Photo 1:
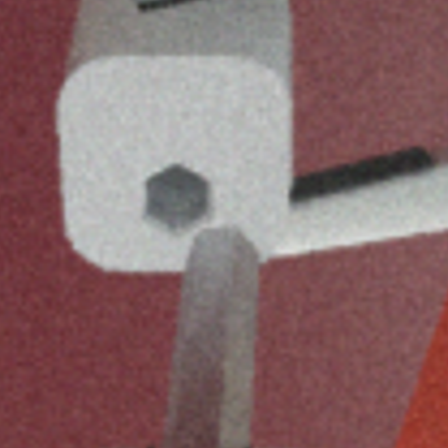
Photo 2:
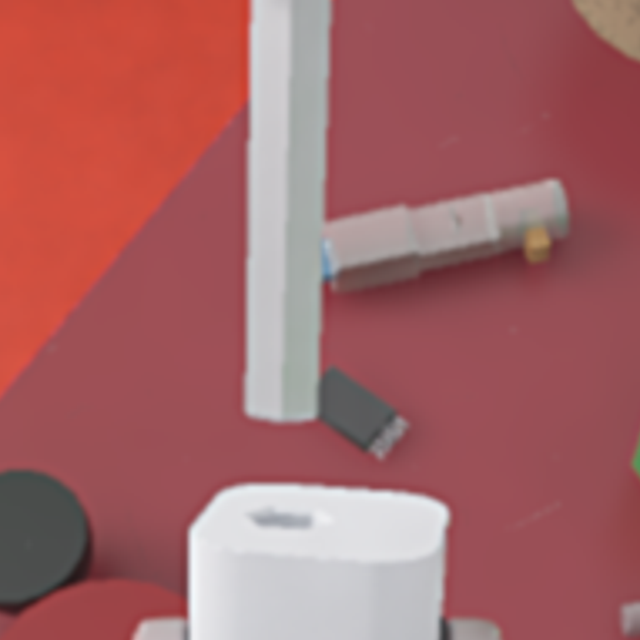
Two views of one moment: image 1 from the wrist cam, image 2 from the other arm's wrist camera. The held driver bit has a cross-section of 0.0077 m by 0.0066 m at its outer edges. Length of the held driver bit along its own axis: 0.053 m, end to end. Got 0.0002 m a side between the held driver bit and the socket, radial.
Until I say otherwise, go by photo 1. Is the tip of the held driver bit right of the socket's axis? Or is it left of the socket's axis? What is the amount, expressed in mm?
Right, 5.2 mm

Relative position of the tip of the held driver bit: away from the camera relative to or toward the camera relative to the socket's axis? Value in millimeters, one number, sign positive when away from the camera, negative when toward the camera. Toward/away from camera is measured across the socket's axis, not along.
-0.4

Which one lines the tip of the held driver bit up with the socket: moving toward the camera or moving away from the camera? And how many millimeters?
Away, 0.4 mm

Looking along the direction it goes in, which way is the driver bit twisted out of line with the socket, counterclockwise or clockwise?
It's twisted 21° clockwise out of line.

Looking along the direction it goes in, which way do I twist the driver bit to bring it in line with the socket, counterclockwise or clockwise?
Twist it 21° counterclockwise.
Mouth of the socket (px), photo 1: [175, 199]
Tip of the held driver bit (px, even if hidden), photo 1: [222, 254]
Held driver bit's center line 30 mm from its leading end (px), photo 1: [207, 423]
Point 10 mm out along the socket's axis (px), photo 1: [171, 245]
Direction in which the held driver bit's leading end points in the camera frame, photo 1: [0.06, -0.61, 0.79]
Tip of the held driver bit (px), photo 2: [281, 414]
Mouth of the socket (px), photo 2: [288, 517]
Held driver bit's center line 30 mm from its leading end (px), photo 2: [289, 77]
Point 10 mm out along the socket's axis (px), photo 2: [290, 421]
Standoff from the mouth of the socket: 11.8 mm
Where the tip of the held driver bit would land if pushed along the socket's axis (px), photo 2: [279, 531]
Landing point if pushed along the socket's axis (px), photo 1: [225, 199]

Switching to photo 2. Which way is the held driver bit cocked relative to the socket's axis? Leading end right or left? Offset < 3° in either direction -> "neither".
neither
